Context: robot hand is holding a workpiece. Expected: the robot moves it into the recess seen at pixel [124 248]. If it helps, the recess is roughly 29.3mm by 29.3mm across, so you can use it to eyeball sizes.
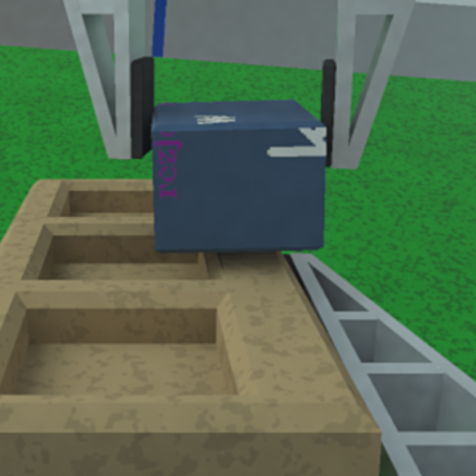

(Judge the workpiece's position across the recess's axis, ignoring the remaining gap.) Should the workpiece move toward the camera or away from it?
toward

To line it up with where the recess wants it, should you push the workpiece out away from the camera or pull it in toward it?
Pull in

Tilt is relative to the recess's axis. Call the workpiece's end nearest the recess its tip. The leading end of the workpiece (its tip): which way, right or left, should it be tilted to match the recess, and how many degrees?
Left, 2°

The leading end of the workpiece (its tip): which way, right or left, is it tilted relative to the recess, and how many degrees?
Right, 2°

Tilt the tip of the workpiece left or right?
Left

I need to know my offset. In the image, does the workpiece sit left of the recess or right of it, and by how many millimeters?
Right of it, 19.8 mm
